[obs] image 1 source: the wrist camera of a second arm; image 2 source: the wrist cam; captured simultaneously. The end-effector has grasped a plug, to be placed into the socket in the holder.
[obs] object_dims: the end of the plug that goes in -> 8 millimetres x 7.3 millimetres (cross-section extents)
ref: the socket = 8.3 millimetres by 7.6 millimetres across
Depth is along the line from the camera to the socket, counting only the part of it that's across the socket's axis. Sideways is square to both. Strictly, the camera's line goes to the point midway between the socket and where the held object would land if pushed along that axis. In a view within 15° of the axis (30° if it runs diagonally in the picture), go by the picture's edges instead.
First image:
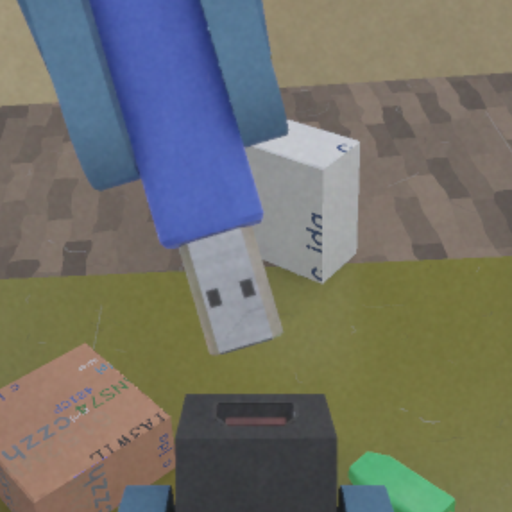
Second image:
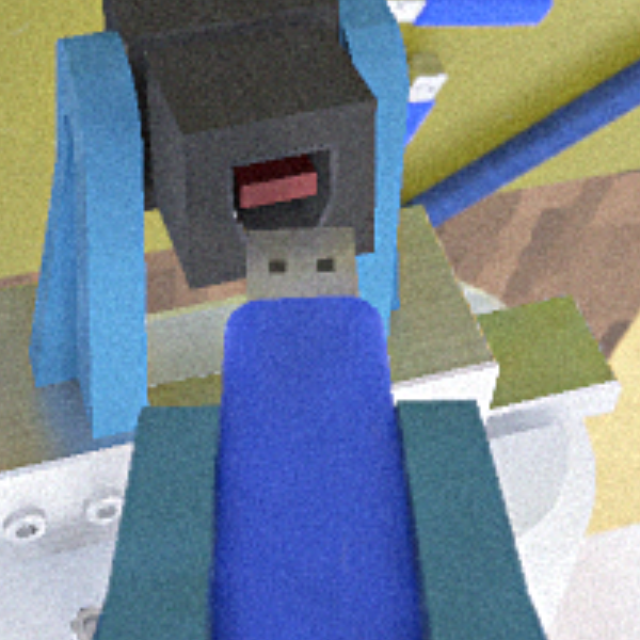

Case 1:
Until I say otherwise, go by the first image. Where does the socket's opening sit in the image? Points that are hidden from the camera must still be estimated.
(255,414)
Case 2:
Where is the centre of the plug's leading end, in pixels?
(247,344)
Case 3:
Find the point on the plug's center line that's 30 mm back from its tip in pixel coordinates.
(166,72)
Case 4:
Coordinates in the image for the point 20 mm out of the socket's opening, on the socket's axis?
(255,228)
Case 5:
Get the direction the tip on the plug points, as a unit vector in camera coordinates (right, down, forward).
[0.28, 0.96, -0.04]
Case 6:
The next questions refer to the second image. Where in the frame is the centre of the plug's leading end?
(302,269)
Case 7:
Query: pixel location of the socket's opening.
(282,196)
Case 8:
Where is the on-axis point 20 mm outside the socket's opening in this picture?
(367,359)
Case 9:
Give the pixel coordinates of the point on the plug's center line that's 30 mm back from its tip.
(313,534)
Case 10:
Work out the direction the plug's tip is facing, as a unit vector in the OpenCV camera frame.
[0.01, -0.34, 0.94]
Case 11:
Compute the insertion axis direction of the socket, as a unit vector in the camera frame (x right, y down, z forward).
[-0.28, -0.44, 0.85]
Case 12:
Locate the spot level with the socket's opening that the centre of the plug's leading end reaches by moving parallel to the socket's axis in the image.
(272,209)
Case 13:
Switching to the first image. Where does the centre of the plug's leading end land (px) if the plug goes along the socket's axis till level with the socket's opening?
(247,417)
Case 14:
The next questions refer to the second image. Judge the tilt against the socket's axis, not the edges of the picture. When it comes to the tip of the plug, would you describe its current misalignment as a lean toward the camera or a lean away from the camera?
Away
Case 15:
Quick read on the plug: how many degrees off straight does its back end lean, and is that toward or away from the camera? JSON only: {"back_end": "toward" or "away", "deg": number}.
{"back_end": "toward", "deg": 14}
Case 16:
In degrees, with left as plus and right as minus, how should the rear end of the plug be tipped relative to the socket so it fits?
-12°
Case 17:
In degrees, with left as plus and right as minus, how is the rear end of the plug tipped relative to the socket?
+12°
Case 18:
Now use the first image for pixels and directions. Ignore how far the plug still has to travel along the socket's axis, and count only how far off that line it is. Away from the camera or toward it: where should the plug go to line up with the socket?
Away from it
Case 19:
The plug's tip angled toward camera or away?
toward
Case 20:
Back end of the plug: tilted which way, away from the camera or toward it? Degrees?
Away from the camera, 9°
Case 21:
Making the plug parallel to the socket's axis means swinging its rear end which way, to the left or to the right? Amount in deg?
Right, 16°
